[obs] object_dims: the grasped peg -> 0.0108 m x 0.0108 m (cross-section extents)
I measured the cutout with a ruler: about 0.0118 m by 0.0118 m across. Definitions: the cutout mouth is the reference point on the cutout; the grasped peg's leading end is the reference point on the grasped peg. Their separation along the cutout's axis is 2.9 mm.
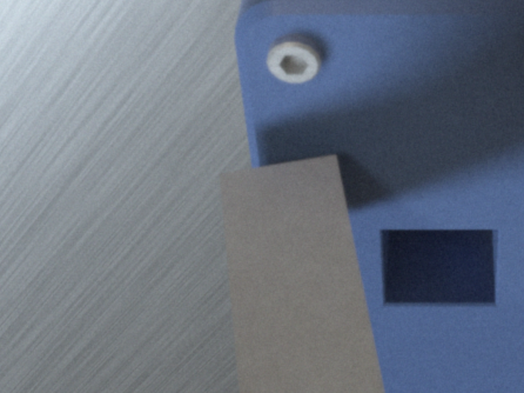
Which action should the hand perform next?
Tilt the grasped peg's rear end 13 degrees to the left, pivoting on its tip. Move the grasped peg 16 mm to the right and 12 mm further from the camera. Then push it straight in.

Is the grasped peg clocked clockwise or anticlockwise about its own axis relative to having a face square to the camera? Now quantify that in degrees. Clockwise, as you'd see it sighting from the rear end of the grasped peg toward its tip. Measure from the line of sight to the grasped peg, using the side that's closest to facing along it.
1 degree clockwise

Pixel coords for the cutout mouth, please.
(440, 268)

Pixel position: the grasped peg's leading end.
(282, 201)

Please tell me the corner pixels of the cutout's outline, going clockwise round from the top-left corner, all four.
(381, 230), (498, 230), (495, 304), (385, 304)

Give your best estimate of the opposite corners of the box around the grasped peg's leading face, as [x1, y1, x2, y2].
[219, 152, 341, 249]

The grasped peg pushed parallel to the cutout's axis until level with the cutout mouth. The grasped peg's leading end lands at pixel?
(285, 179)

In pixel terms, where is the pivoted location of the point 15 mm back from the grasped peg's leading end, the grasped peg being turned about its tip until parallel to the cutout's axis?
(262, 337)
